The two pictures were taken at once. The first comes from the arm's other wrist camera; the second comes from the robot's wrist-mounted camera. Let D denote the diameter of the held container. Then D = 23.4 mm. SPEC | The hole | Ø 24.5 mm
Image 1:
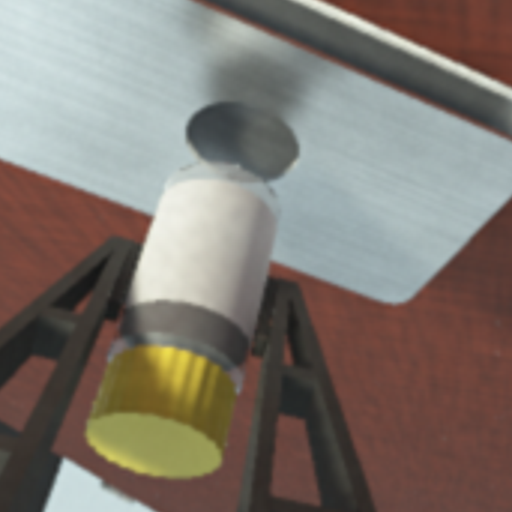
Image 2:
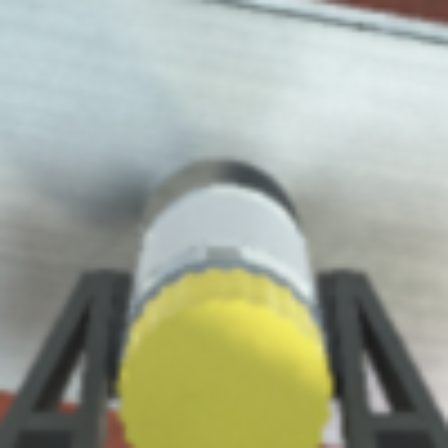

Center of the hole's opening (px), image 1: (242, 144)
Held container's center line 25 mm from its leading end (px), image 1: (196, 297)
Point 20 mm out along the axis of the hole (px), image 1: (222, 216)
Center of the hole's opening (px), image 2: (219, 238)
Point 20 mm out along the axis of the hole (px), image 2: (219, 273)
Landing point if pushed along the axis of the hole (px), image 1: (239, 143)
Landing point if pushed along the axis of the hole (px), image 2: (223, 238)
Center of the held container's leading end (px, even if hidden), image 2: (223, 263)
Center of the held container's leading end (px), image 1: (224, 195)
